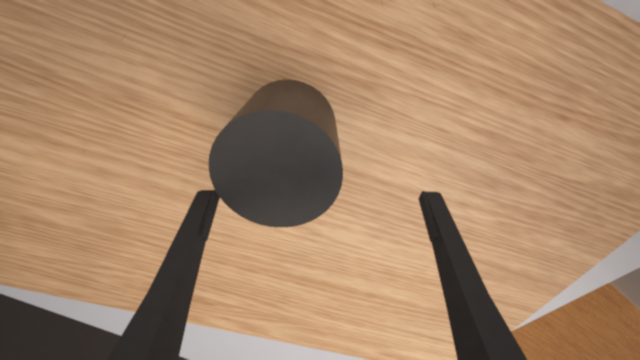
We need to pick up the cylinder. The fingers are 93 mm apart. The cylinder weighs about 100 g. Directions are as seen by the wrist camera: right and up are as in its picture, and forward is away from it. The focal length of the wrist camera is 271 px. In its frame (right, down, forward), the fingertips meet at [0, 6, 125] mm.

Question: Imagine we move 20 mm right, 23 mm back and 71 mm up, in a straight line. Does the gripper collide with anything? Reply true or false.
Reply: true
